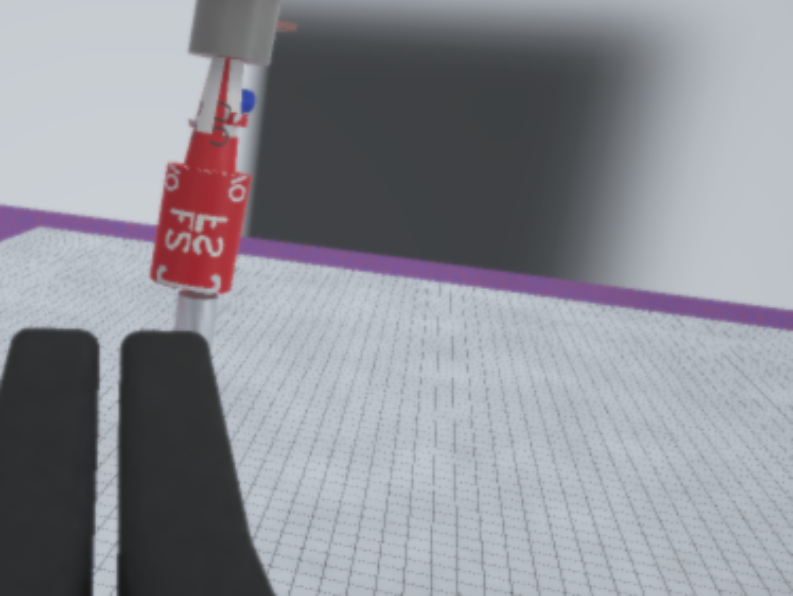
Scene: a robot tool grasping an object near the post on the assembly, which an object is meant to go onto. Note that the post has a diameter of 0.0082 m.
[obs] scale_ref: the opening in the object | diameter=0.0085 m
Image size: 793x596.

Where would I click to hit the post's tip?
(197, 294)
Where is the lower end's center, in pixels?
(189, 284)
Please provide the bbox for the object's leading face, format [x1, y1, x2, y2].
[149, 274, 230, 294]
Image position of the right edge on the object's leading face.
(230, 290)
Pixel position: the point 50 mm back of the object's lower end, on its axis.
(233, 26)
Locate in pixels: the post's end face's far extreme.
(198, 289)
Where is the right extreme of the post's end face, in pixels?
(218, 296)
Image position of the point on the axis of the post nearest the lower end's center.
(198, 285)
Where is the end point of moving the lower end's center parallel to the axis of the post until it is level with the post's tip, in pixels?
(188, 293)
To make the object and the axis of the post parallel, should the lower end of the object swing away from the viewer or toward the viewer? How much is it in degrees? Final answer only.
away, 3 degrees
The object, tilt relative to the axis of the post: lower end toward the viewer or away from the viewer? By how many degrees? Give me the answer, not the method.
toward, 3 degrees
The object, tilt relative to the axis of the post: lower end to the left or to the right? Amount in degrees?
left, 4 degrees
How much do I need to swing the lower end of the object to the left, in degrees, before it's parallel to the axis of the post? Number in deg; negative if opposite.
-4
